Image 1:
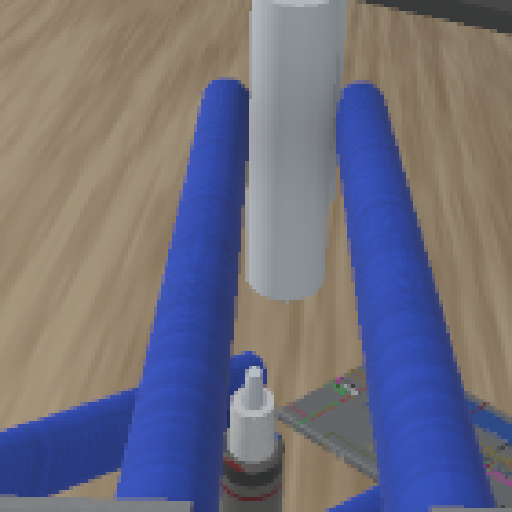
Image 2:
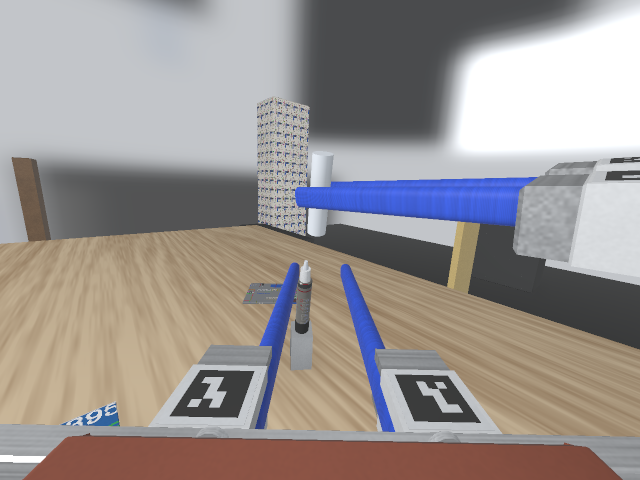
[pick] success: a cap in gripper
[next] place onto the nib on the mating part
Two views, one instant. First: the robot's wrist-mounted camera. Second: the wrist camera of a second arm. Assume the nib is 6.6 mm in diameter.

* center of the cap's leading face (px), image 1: [285, 275]
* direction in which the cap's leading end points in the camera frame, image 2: [-0.08, 0.86, 0.50]
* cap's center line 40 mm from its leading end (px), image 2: [322, 157]
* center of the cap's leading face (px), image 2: [316, 232]
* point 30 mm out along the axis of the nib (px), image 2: [309, 213]
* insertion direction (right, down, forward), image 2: [-0.08, 0.86, 0.50]
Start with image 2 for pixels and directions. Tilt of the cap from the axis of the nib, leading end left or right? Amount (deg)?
0°
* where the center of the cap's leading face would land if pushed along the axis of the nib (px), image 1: [281, 386]
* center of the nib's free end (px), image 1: [254, 371]
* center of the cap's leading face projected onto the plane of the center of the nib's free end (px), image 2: [313, 261]
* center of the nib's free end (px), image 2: [306, 261]
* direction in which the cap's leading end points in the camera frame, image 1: [-0.03, 0.89, 0.45]
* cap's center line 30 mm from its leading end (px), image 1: [293, 73]
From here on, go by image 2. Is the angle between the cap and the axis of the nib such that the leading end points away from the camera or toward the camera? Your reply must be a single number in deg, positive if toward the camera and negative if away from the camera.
0
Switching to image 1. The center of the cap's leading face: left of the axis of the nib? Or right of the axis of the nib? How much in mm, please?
right, 4 mm
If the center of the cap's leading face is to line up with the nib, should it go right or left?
left
